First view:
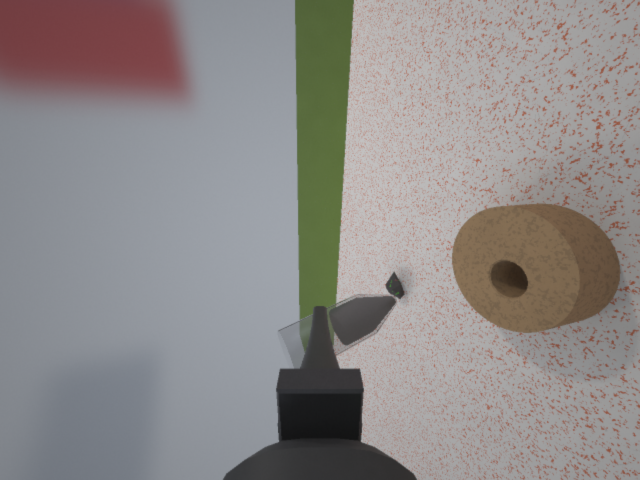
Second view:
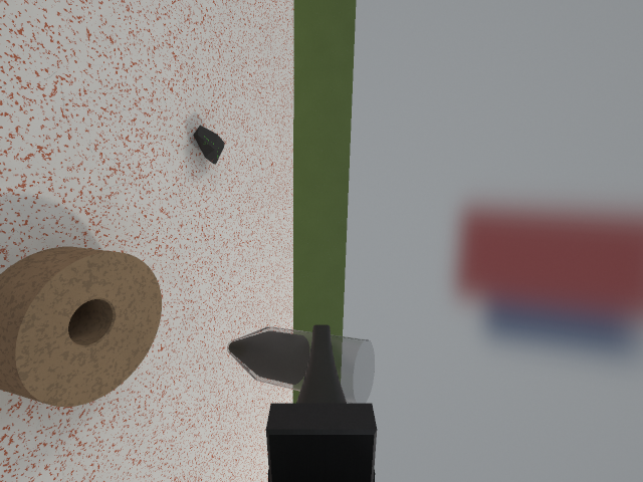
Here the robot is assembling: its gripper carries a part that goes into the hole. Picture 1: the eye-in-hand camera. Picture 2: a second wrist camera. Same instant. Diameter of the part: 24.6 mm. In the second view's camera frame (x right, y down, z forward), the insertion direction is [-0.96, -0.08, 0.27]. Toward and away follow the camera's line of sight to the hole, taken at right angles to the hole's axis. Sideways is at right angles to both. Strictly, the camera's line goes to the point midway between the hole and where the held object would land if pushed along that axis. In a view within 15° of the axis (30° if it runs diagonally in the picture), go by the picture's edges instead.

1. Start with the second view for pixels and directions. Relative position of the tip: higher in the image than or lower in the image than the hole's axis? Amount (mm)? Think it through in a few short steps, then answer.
Tip at (231, 346), hole at (93, 322)
Gap along the axis ≈ 90.7 mm
Pushed straight in, it lands at (94, 319)
Its miss has a component of 2.5 px toward the top of the picture
Scale that way ≈ 1.89 px/mm
Offset = 2.5 / 1.89 = 1.3 mm
So: higher, 1.3 mm
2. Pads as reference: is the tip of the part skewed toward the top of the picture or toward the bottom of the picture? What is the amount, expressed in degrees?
down, 10°
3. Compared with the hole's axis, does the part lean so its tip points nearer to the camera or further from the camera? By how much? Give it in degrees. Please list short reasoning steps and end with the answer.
If it were straight, the part would be seen about 62° from end-on
It's seen about 48° from end-on
Its tail end leans 62 - 48 = 14° nearer to the camera, so its tip points further from the camera
So: further, 14°
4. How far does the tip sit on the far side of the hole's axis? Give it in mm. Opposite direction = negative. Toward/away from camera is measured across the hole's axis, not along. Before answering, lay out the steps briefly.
The second view: tip at (231, 346), hole at (93, 322)
The first view: tip at (393, 299), hole at (506, 279)
Let g be the gap along the axis, d the offset away from the second view's camera, and s the offset downward in the second view
s ≈ -1.3 mm
In the second view it looks 60.0 mm out along the axis: 0.66 g + 0.75 d = 60.0
In the first view it looks 0.1 mm across the axis (down is positive): -0.97 d - 0.23 s = 0.1
Solving: g = 90.7 mm, d = 0.2 mm
So: +0.2
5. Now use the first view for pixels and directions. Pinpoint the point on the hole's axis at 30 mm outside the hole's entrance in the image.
(473, 285)
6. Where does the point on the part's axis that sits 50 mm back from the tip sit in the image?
(323, 335)
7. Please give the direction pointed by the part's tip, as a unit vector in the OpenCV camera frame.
[0.88, -0.30, 0.37]
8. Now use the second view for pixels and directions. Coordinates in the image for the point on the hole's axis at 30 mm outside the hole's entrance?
(134, 330)
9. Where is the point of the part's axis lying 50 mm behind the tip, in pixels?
(317, 362)
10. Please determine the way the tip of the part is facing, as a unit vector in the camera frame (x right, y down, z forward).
[-0.88, 0.02, 0.47]
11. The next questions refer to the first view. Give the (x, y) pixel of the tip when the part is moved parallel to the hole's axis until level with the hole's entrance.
(505, 279)
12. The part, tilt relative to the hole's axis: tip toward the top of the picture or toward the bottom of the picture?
up
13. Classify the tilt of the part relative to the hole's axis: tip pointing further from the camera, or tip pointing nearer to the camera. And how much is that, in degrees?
further, 3°
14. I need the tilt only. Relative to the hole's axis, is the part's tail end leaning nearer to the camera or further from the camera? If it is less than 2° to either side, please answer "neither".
nearer
